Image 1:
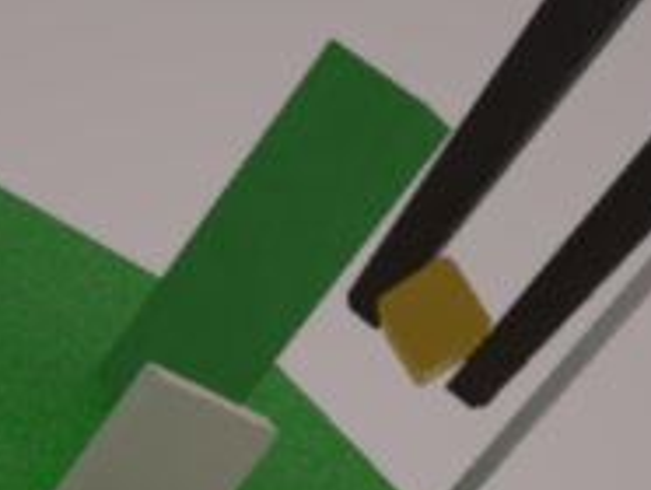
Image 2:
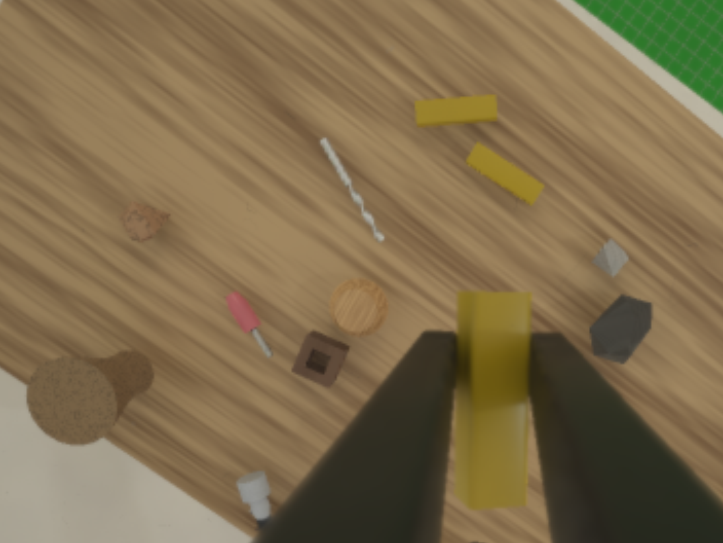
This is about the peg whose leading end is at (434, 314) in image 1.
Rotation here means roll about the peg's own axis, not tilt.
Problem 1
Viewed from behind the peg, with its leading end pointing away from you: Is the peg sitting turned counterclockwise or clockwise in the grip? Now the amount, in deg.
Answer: 18° counterclockwise

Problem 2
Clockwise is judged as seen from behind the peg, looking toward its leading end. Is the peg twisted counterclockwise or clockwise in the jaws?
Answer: Counterclockwise

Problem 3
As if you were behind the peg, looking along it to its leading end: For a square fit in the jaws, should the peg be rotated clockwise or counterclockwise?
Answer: Clockwise

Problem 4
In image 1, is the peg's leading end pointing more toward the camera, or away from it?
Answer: Toward

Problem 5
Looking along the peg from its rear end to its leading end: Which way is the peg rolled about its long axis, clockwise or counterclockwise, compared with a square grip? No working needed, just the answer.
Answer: Counterclockwise
